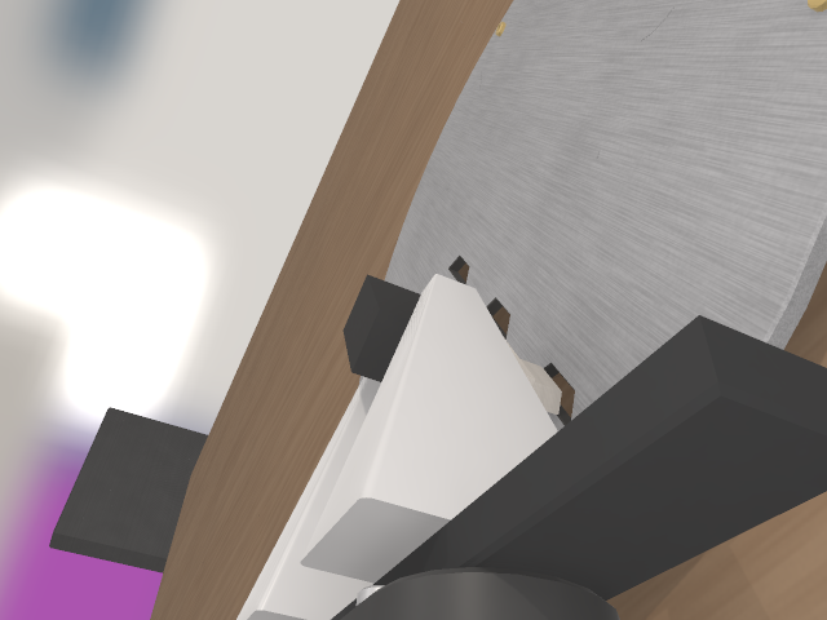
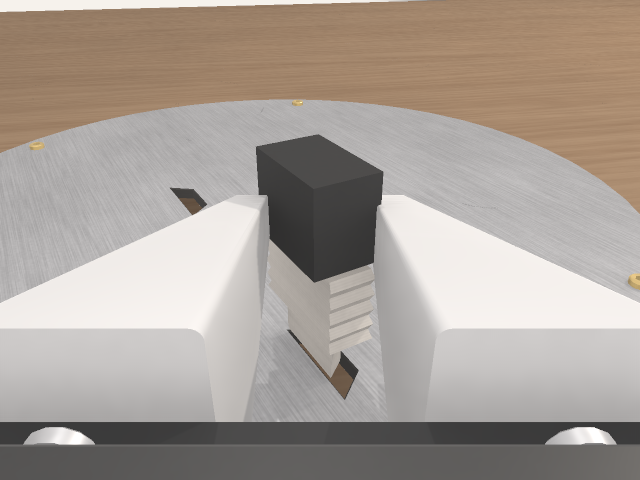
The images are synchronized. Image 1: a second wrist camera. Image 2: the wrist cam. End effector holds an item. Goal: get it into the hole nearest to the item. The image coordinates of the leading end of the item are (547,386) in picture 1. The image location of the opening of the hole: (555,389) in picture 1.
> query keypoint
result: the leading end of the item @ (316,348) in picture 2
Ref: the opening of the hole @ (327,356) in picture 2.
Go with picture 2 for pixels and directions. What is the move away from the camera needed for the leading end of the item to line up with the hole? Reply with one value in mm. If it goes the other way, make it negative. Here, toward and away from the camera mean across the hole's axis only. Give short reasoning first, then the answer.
Picture 2: leading end at (316,348), hole at (327,356)
Picture 1: leading end at (547,386), hole at (555,389)
Let g be the gap along the axis, d the offset away from picture 2's camera, and s the offset to the right in picture 2
s ≈ -1.8 mm
In picture 2 it looks 1.2 mm out along the axis: 0.74 g + 0.67 d + 0.01 s = 1.2
In picture 1 it looks 0.0 mm across the axis (down is positive): -0.75 d - 0.67 s = 0.0
Solving: g = 0.2 mm, d = 1.6 mm
=> -1.6

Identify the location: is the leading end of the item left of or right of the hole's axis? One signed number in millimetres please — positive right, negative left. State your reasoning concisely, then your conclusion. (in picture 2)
Leading end at (316,348), hole at (327,356)
Gap along the axis ≈ 0.2 mm
Pushed straight in, it lands at (316,349)
Its miss has a component of 10.5 px left
Scale that way ≈ 5.73 px/mm
Offset = 10.5 / 5.73 = 1.8 mm
=> -1.8

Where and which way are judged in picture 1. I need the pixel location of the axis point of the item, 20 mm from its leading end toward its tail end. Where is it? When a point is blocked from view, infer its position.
(446,351)

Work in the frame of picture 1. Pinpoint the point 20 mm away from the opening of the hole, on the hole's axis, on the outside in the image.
(451,353)

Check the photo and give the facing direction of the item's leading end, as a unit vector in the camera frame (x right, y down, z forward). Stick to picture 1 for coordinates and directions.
[0.90, 0.33, 0.28]

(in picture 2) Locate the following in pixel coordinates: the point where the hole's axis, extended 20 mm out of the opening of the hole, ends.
(328,258)

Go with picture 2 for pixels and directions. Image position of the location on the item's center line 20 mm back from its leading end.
(316,251)

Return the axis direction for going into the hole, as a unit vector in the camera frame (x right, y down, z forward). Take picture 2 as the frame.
[0.00, 0.86, 0.50]

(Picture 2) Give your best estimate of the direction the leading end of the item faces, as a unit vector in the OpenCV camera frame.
[0.00, 0.86, 0.50]

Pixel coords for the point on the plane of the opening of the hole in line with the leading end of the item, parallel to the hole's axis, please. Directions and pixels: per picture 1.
(548,387)

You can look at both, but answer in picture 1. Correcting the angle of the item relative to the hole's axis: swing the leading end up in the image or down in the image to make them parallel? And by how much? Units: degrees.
0 deg
